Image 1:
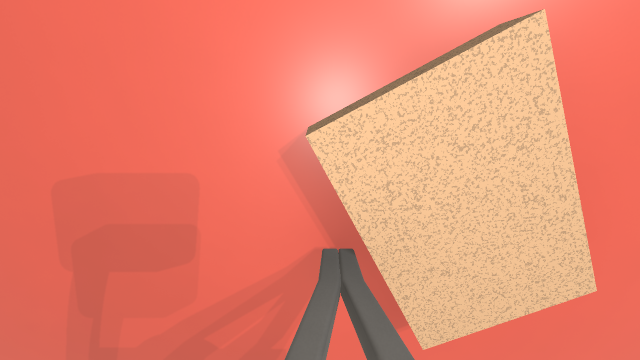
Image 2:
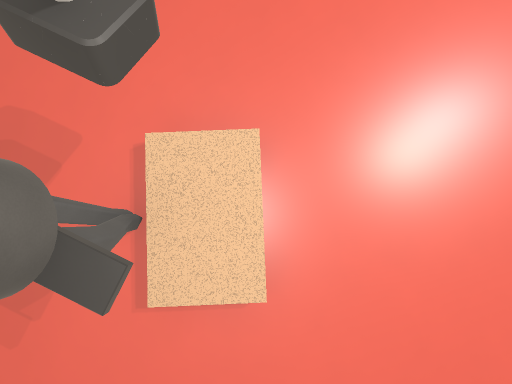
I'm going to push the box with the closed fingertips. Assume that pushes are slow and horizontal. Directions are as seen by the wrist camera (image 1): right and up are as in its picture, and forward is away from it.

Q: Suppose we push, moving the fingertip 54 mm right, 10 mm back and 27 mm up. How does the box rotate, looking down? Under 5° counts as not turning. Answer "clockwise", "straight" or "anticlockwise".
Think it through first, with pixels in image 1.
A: The push goes from [337, 257] to [447, 209].
In image 1, it goes mostly right.
The center of mass is at [455, 210]. Projected to the push's height, it's at [452, 207].
The push's line passes through the center of mass.
Pushing right, through the center of mass, slides it with almost no turn.
Answer: straight

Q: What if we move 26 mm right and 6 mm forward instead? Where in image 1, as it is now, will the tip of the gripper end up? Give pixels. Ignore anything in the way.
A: [382, 254]
